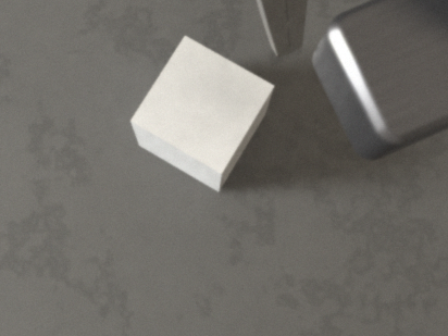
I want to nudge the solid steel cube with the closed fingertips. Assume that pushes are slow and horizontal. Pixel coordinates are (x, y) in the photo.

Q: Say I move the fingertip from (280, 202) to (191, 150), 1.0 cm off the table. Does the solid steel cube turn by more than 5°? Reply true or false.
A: true
